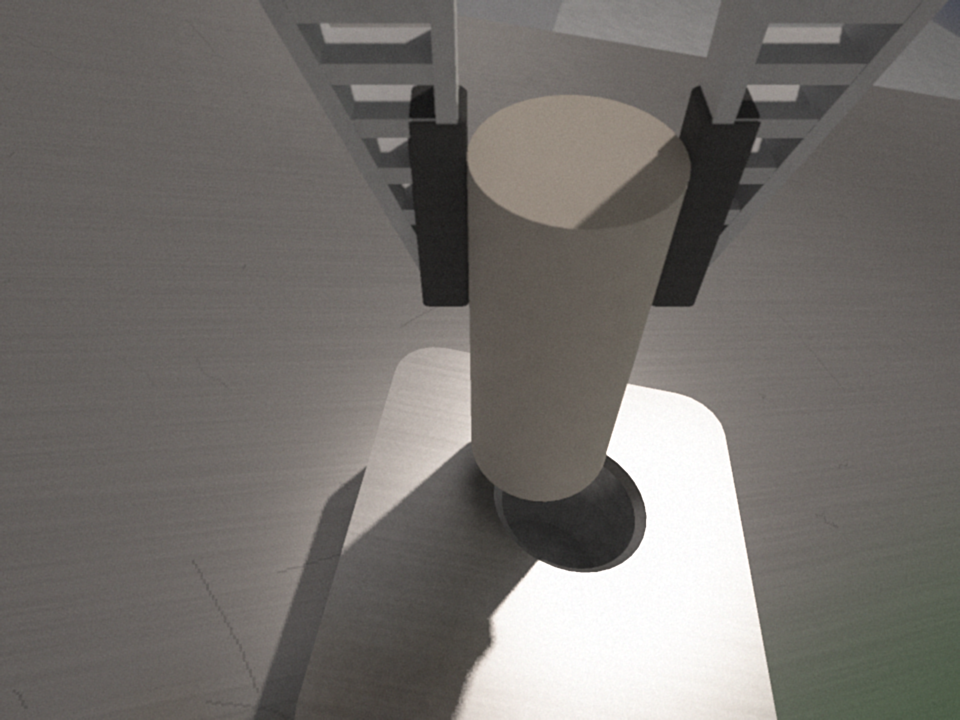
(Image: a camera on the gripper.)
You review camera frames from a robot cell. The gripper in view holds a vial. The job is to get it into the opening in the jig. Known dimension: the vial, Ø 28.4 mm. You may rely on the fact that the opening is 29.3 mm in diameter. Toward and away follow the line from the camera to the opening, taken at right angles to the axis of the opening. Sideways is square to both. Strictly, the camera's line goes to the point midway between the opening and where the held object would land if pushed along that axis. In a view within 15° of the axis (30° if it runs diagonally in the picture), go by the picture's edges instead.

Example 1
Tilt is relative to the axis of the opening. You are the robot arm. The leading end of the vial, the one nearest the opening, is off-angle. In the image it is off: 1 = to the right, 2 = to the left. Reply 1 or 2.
1

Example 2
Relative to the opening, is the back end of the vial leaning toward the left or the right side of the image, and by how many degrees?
Toward the left side, 5.5 degrees

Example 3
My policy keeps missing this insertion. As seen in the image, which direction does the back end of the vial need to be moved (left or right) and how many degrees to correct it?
Right, 5.5 degrees

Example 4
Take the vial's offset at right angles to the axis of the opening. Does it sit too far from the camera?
Yes.

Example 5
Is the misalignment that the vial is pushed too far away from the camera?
Yes

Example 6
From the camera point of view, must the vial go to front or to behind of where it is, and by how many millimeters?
To front, 4 mm

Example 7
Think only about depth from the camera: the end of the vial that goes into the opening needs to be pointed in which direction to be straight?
Toward the camera

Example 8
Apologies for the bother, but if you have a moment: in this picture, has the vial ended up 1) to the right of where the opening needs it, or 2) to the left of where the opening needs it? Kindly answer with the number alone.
2
